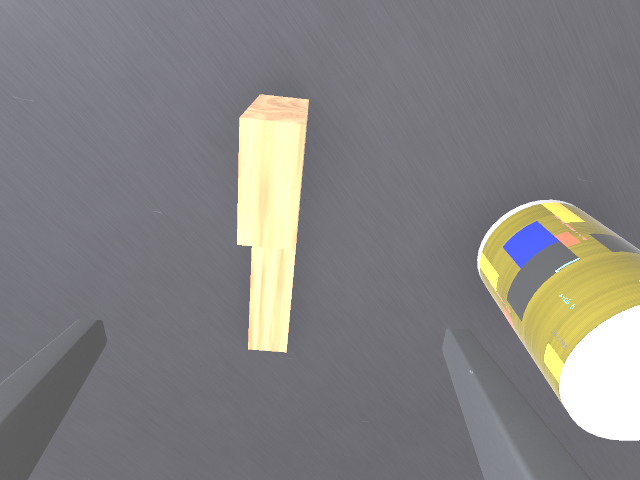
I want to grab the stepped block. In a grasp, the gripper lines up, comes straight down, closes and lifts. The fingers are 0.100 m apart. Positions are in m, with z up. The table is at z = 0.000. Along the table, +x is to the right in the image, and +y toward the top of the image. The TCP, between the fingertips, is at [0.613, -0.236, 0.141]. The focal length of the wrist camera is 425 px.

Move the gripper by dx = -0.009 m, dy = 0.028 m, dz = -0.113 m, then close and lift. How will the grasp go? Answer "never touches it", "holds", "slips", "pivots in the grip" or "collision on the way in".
holds

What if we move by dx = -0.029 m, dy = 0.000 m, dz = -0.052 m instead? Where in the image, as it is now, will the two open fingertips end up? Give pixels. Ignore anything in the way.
[92, 248] and [340, 255]

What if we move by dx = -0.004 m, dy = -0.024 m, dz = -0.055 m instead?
[164, 293] and [394, 299]

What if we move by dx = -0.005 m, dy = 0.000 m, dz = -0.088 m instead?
[176, 213] and [384, 219]
